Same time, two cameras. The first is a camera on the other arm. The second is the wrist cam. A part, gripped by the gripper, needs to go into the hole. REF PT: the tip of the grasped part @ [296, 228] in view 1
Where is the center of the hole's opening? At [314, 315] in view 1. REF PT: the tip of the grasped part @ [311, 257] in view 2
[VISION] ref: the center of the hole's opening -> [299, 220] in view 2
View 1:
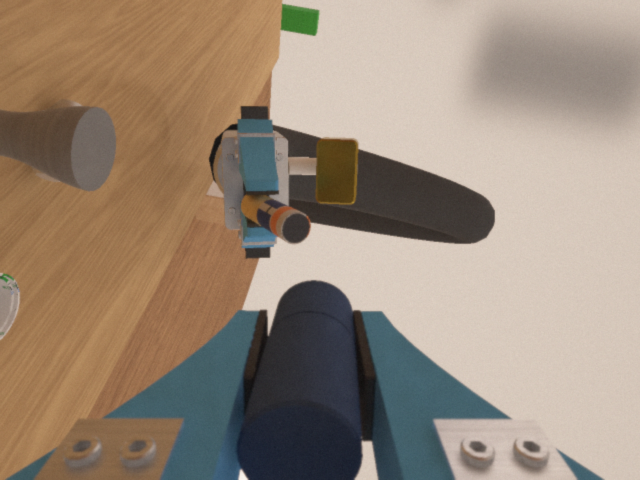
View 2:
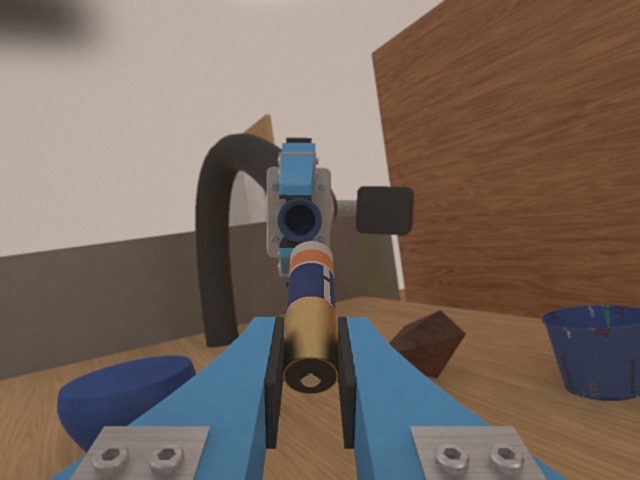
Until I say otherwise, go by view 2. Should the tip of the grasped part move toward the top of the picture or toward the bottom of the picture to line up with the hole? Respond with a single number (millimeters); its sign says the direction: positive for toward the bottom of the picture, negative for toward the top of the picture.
-11
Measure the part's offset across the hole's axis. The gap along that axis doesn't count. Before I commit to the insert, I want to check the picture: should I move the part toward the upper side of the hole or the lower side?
Move it toward the upper side in the picture.
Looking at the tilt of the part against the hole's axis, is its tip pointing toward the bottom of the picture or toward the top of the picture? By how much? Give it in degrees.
30.6° up
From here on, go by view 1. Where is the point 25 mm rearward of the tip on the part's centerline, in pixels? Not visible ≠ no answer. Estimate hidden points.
[273, 215]
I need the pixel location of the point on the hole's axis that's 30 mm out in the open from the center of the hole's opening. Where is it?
[318, 276]
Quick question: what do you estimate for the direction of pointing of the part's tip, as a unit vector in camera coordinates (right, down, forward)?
[0.48, 0.26, -0.84]
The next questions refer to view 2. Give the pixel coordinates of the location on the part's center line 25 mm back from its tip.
[311, 308]
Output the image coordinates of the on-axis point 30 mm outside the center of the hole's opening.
[297, 221]
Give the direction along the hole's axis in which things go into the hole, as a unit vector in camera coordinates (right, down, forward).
[-0.02, -0.06, 1.00]
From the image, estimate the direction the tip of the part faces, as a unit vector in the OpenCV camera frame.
[-0.01, -0.56, 0.83]
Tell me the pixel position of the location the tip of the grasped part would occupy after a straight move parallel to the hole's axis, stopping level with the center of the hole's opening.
[311, 243]
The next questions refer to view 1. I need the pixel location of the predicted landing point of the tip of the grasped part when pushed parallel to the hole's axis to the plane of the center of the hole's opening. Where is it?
[274, 295]
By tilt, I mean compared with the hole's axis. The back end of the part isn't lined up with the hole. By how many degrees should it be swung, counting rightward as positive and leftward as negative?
+30.0°
